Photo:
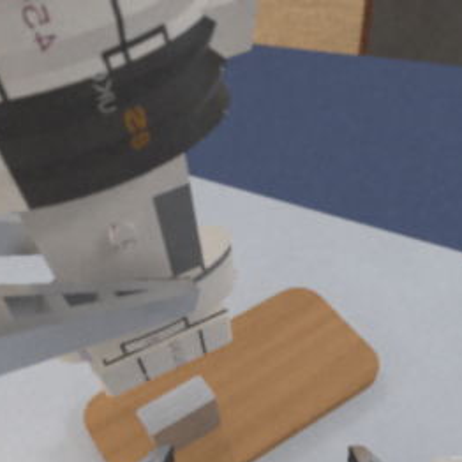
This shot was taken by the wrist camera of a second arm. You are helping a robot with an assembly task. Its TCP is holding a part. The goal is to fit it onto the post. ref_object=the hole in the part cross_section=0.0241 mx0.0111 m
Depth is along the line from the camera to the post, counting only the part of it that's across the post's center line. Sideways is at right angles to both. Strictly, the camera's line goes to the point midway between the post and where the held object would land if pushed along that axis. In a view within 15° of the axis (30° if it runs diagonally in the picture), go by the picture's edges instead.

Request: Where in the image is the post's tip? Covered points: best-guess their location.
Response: (176, 404)

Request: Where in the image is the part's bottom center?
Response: (156, 339)

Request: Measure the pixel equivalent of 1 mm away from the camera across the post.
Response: 2.7

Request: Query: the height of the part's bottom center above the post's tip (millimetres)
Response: 31

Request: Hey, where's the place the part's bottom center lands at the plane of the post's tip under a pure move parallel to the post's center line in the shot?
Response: (179, 400)

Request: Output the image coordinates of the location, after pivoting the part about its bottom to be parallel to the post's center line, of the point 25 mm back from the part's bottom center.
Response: (129, 267)

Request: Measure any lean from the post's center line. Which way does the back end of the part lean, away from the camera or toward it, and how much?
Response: Toward the camera, 2 degrees.

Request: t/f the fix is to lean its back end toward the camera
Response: false

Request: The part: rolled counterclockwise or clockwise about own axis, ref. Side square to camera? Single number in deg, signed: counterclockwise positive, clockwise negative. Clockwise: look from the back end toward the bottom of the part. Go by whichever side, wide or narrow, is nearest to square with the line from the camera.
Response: 8

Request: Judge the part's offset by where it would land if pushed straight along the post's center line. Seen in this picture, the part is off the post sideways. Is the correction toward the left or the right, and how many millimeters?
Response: Toward the left, 1 mm

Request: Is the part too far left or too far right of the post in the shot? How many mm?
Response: Right, 1 mm

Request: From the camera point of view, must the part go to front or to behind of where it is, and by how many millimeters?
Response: To front, 1 mm

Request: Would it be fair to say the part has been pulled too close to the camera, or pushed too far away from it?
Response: pushed

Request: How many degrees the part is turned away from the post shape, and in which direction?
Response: 5° clockwise

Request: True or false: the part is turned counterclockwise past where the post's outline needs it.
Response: False

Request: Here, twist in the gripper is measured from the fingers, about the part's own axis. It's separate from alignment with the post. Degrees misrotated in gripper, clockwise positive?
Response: +5°

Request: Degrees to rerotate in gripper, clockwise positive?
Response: -5°
